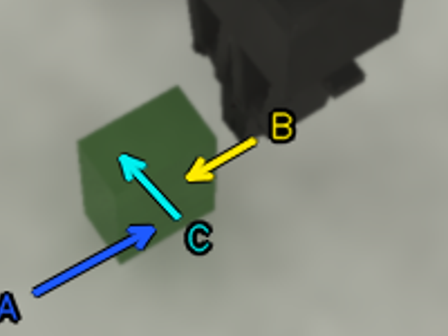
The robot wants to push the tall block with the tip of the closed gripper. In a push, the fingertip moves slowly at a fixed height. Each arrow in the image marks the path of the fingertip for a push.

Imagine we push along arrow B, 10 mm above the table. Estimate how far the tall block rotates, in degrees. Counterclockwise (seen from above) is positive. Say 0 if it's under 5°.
0
